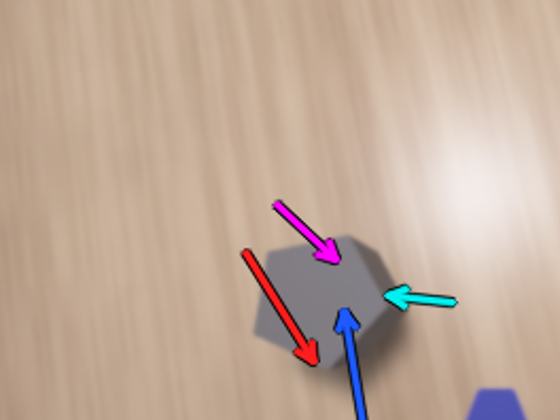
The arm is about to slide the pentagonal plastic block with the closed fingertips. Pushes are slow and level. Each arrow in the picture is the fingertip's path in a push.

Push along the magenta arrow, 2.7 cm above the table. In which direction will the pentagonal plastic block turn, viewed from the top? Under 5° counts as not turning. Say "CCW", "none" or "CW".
CW
